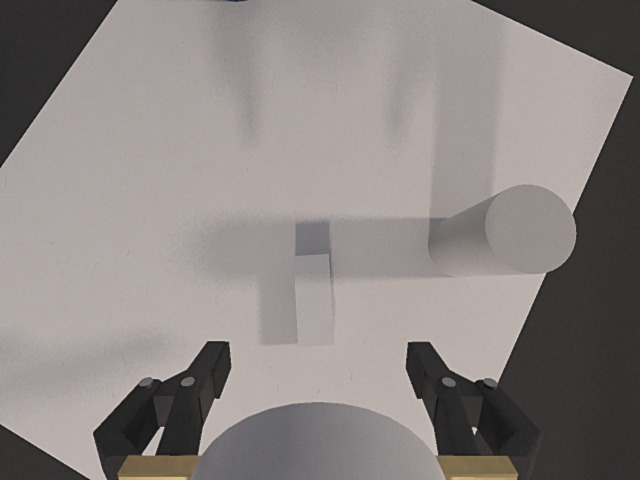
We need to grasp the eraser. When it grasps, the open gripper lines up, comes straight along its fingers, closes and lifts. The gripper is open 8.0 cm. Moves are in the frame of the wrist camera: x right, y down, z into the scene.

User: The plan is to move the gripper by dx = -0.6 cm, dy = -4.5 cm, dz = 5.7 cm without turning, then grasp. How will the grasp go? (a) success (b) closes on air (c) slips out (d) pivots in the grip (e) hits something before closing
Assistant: b
